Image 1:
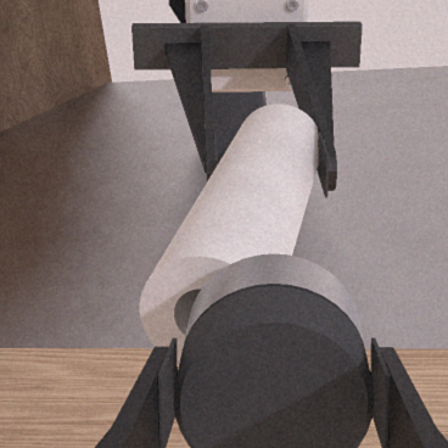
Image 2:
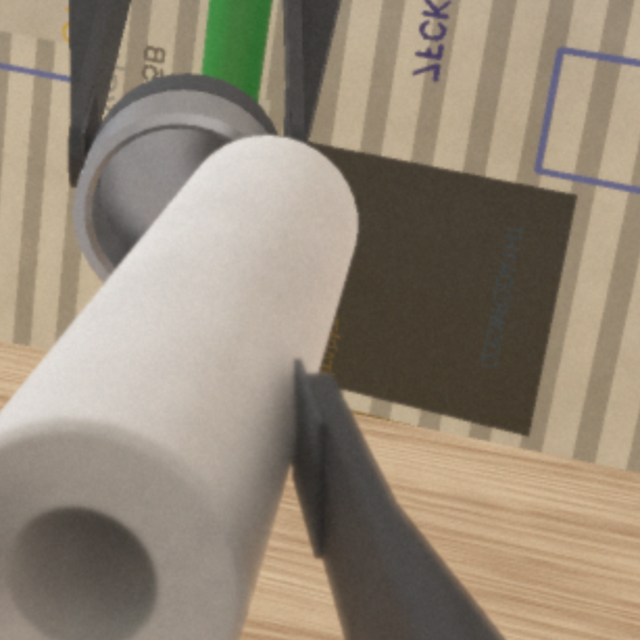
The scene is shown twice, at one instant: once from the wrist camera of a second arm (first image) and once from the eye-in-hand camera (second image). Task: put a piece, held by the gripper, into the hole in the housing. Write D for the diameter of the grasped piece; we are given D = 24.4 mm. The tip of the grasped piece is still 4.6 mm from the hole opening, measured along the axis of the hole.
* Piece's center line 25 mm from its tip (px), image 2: [240, 275]

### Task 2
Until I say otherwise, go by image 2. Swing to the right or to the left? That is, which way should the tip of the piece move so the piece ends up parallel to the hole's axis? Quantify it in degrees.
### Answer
8° left

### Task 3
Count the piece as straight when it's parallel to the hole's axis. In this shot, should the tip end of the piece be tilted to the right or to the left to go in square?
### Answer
It should be tilted to the left.
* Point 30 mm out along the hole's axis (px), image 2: [166, 297]
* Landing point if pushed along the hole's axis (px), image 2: [268, 211]

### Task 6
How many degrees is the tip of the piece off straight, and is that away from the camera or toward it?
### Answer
4°, away from the camera
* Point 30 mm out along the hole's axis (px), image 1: [273, 268]
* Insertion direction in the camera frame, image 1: [-0.01, 0.35, -0.94]
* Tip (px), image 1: [204, 316]
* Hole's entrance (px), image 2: [179, 216]
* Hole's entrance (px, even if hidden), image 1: [273, 333]
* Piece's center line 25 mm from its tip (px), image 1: [230, 256]
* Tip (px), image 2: [268, 222]
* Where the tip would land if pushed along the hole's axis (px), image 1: [202, 328]

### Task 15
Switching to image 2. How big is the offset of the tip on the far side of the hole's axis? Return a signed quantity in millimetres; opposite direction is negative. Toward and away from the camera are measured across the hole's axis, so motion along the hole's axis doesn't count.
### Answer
-1.7

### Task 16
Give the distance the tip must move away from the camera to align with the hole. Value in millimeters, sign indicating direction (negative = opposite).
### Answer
1.7
